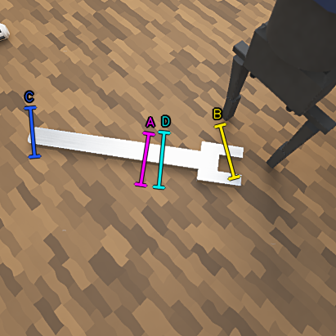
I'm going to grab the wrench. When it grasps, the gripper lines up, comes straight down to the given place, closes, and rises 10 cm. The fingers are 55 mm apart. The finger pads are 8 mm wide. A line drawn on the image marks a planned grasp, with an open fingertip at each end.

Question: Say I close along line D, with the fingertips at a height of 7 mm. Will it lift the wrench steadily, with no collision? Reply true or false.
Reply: true
